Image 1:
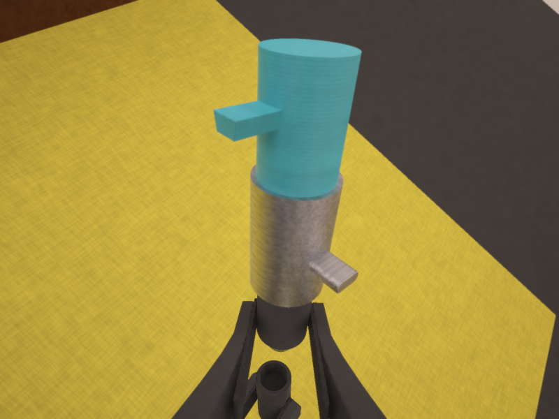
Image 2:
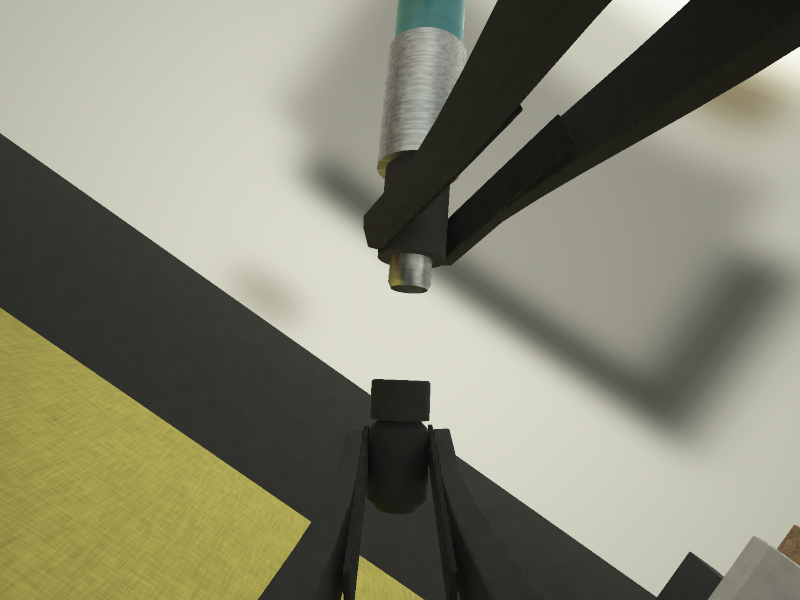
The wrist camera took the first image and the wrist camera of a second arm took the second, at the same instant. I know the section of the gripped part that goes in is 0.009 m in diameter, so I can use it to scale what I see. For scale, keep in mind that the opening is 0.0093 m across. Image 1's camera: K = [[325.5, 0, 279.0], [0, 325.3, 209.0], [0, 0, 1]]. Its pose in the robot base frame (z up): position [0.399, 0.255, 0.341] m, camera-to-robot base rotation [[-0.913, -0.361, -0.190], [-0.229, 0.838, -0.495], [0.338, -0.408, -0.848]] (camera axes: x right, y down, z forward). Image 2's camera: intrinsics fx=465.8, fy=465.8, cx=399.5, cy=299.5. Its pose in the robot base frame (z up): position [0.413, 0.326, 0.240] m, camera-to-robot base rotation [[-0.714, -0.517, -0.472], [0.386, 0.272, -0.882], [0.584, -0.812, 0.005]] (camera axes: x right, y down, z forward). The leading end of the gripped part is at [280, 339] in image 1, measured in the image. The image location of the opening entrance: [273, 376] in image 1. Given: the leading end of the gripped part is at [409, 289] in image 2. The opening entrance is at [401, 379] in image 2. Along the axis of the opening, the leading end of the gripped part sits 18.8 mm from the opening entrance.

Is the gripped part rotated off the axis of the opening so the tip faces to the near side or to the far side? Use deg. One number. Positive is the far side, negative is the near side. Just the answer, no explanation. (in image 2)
-1.8
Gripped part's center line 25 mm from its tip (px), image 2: [417, 179]

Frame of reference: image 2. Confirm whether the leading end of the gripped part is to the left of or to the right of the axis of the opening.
Right

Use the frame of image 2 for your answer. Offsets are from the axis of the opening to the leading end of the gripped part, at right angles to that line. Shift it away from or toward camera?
Toward

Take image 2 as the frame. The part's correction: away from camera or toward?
Toward the camera.
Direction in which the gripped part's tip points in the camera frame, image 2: [-0.08, 0.98, -0.20]
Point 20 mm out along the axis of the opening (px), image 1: [273, 340]
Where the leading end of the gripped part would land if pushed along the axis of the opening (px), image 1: [280, 373]

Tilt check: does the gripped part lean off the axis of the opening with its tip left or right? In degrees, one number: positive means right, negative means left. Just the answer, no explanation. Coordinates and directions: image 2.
-2.3

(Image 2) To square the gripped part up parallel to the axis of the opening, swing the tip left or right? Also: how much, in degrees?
Right, 2.3 degrees
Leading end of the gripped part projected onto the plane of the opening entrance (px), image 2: [405, 380]
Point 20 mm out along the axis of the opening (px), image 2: [405, 281]
